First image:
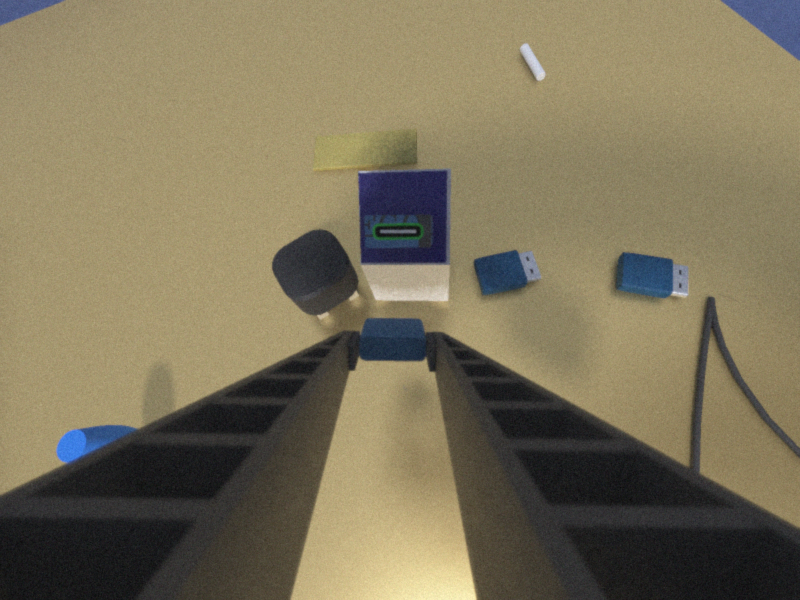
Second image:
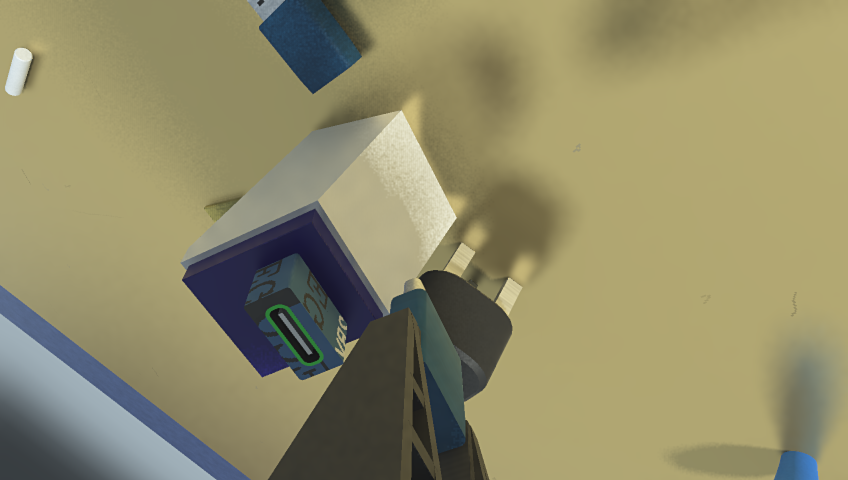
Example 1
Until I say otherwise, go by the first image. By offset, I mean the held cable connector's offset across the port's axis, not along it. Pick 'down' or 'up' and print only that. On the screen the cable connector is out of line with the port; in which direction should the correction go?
up

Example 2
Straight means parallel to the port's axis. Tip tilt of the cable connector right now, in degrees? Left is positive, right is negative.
+7°

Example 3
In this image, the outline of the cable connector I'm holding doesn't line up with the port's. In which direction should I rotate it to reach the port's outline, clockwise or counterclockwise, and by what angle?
Counterclockwise, 2°.

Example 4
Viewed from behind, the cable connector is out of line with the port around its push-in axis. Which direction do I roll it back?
Counterclockwise

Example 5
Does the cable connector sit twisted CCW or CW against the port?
It sits twisted 2° CW.
